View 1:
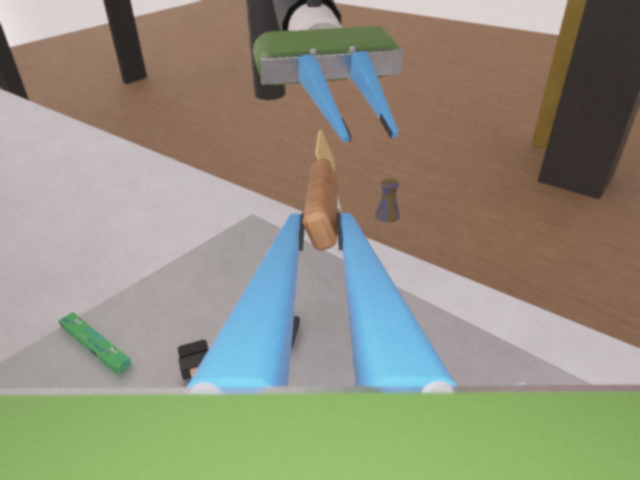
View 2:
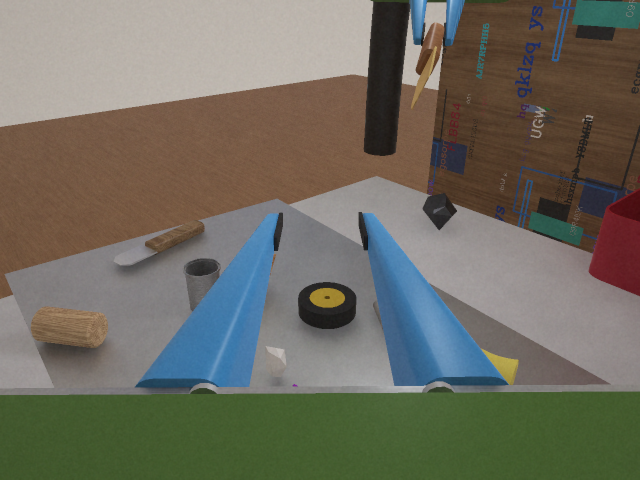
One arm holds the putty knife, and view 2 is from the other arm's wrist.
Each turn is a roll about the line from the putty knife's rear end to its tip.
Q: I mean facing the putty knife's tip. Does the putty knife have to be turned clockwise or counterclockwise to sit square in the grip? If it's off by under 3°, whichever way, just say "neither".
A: counterclockwise

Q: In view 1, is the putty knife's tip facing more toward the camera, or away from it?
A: away

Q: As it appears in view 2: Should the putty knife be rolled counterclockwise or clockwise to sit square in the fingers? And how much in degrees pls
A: counterclockwise, 22°

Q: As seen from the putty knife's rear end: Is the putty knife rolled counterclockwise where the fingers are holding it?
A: yes
